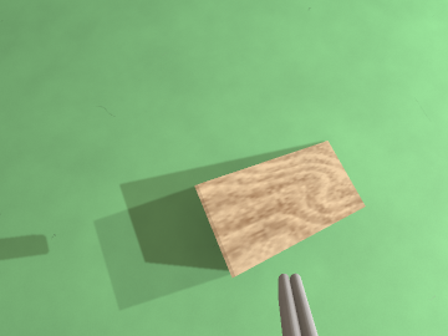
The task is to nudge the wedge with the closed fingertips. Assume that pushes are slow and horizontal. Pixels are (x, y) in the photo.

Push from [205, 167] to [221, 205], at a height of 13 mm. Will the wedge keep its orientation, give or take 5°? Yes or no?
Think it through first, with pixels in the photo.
In the photo, it goes mostly down.
The center of mass is at [267, 208].
The push's line passes left of the center of mass.
Pushing down, left of the center of mass, turns it counterclockwise.
Answer: No
